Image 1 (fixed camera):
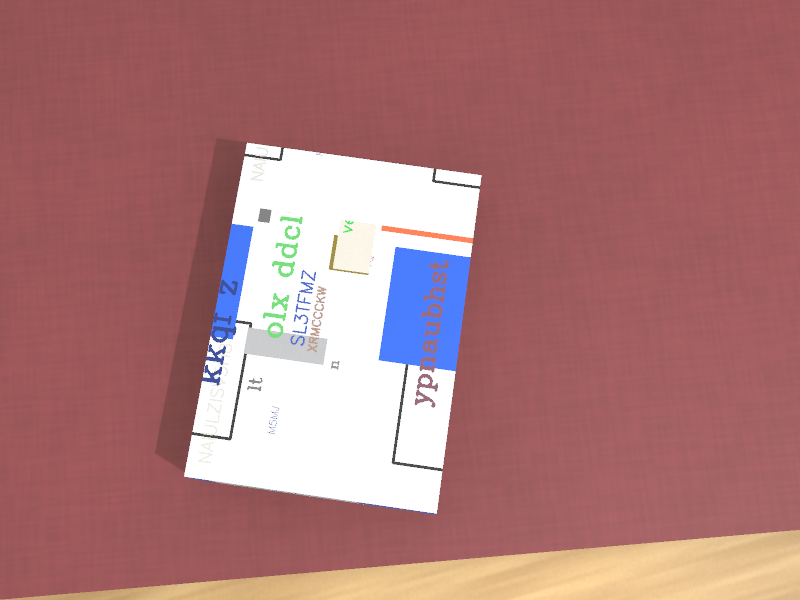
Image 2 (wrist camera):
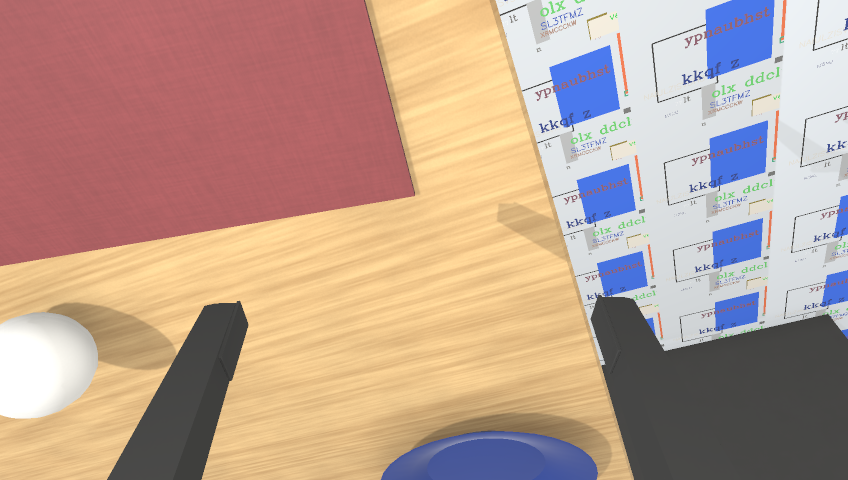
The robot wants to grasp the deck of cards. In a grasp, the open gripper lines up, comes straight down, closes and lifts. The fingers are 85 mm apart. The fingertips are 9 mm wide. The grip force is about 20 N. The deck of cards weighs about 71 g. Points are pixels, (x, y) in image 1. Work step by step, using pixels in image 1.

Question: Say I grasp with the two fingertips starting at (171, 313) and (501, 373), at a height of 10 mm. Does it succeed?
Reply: Way in: clear.
The fingers overlap it by 7 mm from their tips.
Width at the pads: 60 mm
Once gripped, the pads press on it head-on.
Weight: about 71 g
Center of mass: (339, 327), 5 mm horizontally from the middle of where it's gripped
The pads can hold that.
Answer: Yes.
